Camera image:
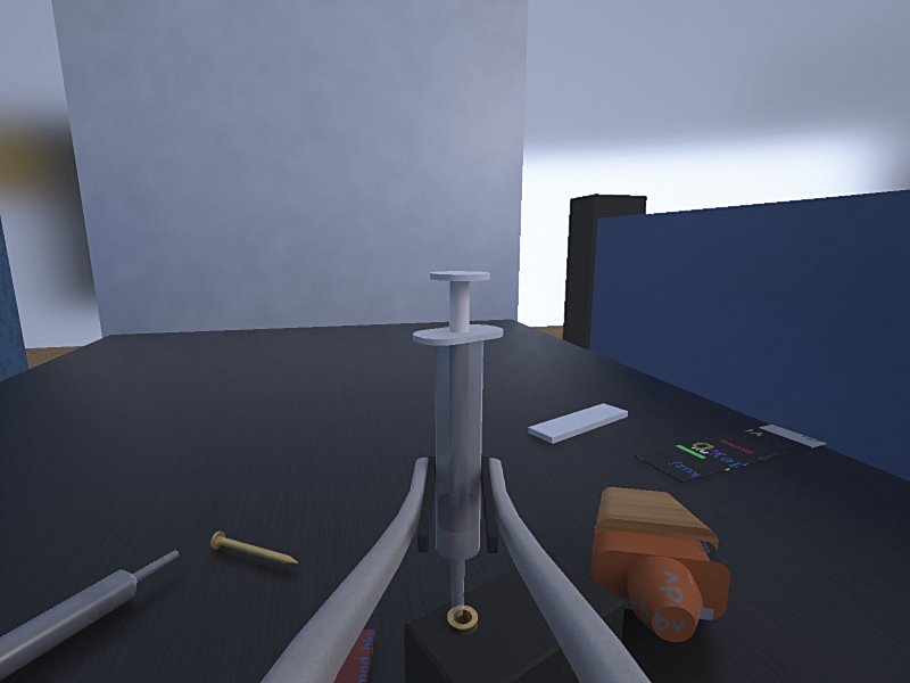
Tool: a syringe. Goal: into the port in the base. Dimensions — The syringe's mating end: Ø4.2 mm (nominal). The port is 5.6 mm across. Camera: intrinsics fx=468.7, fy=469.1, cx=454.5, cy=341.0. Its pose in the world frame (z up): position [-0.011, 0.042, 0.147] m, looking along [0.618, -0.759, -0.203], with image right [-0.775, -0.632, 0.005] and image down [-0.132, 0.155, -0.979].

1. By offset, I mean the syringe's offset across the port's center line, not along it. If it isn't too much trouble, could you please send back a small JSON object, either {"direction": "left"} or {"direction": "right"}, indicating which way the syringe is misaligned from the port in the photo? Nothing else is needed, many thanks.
{"direction": "left"}
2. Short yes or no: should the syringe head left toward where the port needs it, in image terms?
No
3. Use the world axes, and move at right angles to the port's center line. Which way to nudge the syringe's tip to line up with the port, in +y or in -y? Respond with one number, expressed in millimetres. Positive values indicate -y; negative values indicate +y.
1.3
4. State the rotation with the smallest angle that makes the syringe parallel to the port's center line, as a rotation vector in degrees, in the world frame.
[0, 0, 0]
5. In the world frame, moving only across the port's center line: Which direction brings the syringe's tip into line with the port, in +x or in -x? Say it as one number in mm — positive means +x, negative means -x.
-1.0
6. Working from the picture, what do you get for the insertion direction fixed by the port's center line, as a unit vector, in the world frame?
[0.00, 0.00, -1.00]
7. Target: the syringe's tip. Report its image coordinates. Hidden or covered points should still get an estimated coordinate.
(457, 611)
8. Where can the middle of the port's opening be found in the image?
(462, 616)
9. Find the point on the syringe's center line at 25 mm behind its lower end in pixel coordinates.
(457, 536)
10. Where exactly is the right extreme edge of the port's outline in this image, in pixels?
(471, 616)
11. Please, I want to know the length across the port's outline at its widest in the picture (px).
19
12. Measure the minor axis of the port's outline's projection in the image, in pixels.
15
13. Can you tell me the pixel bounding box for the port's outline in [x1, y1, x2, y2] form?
[453, 609, 471, 624]
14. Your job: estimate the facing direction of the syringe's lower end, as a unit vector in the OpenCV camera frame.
[0.00, 0.98, 0.20]
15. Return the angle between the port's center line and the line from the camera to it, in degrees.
48
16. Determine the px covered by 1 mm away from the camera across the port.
2.6
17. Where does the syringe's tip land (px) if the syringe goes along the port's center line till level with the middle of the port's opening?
(457, 617)
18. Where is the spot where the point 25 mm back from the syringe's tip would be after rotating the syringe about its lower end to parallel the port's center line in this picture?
(457, 536)
